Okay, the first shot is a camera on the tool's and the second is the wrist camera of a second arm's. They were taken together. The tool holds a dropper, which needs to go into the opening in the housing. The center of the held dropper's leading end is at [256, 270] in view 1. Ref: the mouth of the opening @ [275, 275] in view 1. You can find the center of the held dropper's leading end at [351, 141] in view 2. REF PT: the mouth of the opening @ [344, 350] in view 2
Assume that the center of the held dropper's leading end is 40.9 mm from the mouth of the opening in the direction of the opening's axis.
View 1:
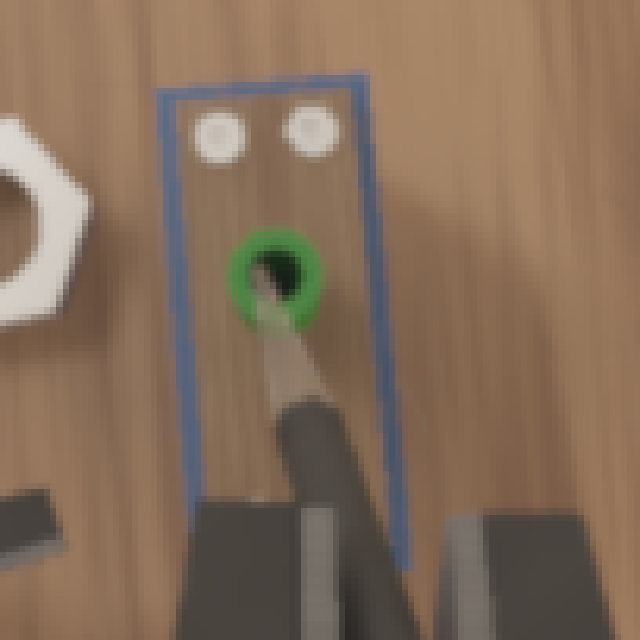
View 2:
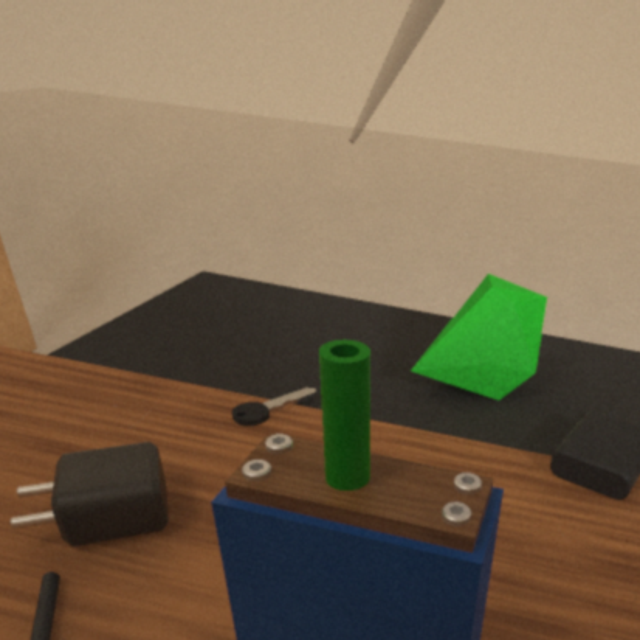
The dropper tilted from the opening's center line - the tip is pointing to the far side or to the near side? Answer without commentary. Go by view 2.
Far side

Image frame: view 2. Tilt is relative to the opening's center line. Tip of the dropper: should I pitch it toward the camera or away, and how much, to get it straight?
Toward, 5°

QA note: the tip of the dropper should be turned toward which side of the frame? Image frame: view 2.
Right

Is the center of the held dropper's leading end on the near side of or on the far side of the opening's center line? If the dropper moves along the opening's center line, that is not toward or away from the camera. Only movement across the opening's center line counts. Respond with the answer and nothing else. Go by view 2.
Near side

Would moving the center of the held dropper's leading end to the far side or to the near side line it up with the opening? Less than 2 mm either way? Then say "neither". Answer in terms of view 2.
Far side

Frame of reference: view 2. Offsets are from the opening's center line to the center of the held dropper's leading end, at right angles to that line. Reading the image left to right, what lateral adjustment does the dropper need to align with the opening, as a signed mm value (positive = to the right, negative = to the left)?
-2.0 mm

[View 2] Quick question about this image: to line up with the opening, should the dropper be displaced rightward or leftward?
It should be displaced leftward.
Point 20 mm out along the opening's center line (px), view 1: [273, 259]
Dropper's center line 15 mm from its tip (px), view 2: [397, 57]
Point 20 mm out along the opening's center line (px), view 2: [342, 257]
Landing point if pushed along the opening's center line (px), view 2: [354, 356]
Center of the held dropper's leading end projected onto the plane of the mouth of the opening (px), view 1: [263, 301]
